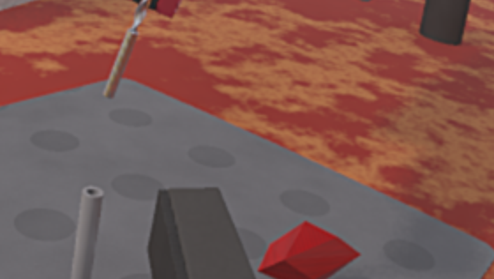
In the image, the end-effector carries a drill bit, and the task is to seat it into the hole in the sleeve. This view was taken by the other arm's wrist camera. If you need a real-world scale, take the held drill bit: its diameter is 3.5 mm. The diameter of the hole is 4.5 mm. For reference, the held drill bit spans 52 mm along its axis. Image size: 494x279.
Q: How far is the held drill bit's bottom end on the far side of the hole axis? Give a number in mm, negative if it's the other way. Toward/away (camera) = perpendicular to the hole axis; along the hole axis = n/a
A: 0.0

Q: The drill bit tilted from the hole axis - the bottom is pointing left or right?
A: Left

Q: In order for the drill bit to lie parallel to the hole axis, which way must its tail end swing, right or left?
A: Left

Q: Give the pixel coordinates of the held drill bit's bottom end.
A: (108, 96)

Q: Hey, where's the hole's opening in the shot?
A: (92, 191)

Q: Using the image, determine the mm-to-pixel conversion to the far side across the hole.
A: 1.4

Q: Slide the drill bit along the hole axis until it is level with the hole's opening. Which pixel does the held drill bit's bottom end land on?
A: (95, 192)
